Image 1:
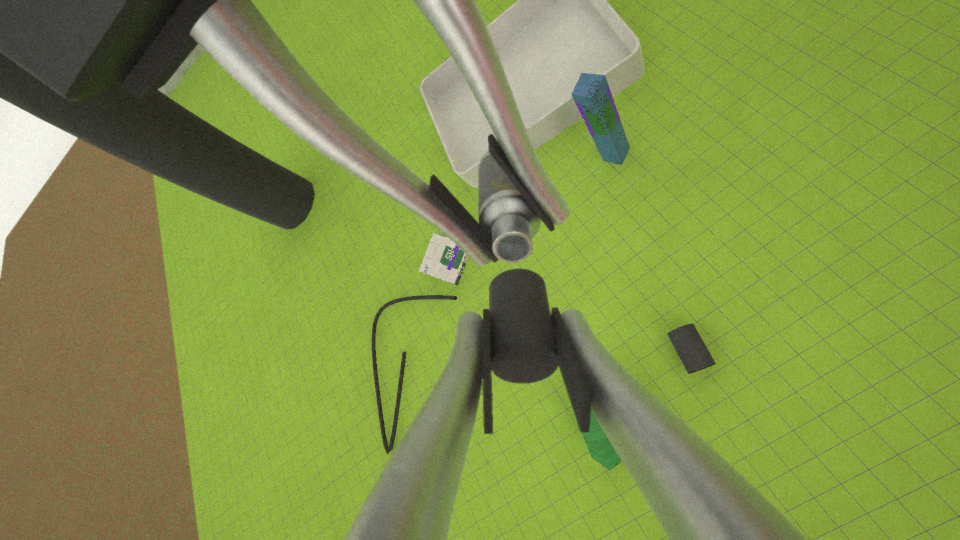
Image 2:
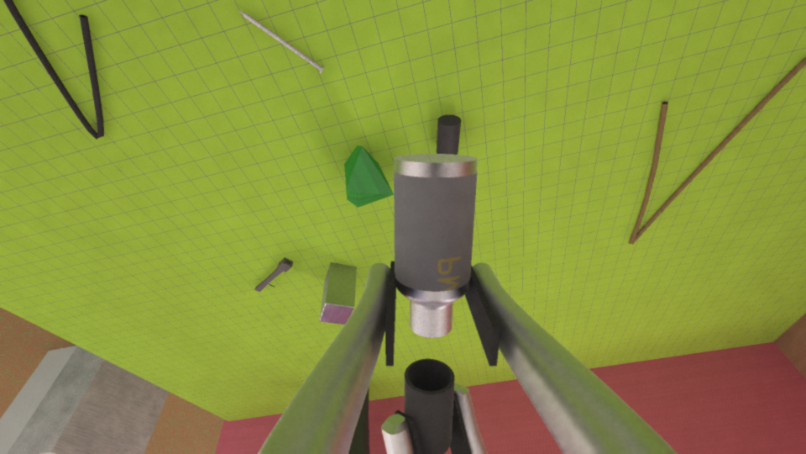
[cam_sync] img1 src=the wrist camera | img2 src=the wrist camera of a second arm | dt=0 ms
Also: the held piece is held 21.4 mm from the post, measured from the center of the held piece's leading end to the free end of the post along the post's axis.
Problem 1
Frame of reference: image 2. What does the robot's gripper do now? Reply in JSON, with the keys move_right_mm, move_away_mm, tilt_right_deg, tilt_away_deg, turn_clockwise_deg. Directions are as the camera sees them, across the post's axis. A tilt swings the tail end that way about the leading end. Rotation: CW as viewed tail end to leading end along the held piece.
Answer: {"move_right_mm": 0.0, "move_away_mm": 0.0, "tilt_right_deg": 0, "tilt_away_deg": 0, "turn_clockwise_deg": 0}
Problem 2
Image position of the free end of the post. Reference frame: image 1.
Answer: [512, 248]
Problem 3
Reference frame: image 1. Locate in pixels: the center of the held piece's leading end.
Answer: [517, 289]
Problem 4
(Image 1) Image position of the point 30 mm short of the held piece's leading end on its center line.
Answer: [524, 364]
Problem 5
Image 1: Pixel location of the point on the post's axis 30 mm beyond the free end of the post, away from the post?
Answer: [519, 308]
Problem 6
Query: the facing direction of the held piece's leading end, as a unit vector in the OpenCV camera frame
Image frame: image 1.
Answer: [0.00, -0.67, 0.74]
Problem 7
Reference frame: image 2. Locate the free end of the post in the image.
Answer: [430, 325]
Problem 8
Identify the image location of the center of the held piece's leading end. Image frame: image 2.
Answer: [429, 374]
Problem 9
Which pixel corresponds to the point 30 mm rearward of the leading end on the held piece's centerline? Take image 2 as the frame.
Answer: [427, 436]
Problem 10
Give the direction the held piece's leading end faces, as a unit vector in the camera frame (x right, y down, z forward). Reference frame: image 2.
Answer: [0.00, -0.95, -0.30]
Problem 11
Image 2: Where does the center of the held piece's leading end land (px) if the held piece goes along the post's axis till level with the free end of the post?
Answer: [430, 325]
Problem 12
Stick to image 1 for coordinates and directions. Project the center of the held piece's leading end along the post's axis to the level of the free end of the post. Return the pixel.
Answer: [512, 248]
